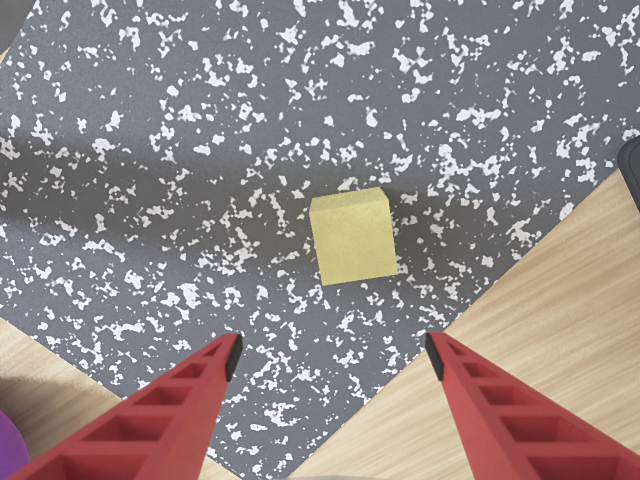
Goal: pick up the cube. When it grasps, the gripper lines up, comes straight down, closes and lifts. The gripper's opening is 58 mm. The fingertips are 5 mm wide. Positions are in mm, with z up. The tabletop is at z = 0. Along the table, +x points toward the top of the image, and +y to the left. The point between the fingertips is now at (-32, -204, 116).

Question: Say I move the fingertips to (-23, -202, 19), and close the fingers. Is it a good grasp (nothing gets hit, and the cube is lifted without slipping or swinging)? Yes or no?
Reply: No

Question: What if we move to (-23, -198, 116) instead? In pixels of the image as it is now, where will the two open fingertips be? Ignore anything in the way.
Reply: (222, 317) and (407, 316)

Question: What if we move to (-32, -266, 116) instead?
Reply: (438, 343) and (625, 342)

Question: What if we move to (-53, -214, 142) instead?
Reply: (265, 461) and (480, 462)

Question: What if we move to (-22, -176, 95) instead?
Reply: (178, 286) and (337, 285)

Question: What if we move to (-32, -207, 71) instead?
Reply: (272, 287) and (410, 285)

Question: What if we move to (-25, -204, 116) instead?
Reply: (241, 322) and (426, 321)

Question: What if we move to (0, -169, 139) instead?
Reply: (76, 275) and (310, 273)
